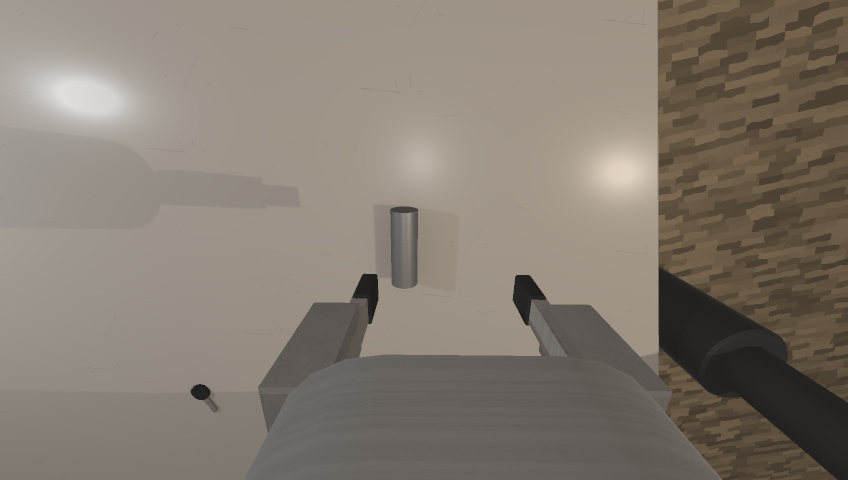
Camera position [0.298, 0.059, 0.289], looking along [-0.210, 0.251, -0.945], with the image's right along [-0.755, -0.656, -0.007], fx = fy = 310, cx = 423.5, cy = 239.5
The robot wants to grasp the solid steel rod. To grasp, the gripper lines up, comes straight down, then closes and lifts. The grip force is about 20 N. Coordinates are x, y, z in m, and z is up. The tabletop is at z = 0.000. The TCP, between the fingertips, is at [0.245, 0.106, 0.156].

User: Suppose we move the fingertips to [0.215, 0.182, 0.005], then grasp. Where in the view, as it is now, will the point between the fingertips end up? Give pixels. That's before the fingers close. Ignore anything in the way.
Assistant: [408, 285]

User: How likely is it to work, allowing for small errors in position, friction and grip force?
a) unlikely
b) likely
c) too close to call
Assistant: a

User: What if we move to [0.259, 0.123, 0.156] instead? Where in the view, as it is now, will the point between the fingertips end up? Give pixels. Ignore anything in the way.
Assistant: [399, 293]

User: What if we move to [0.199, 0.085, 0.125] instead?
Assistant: [523, 283]
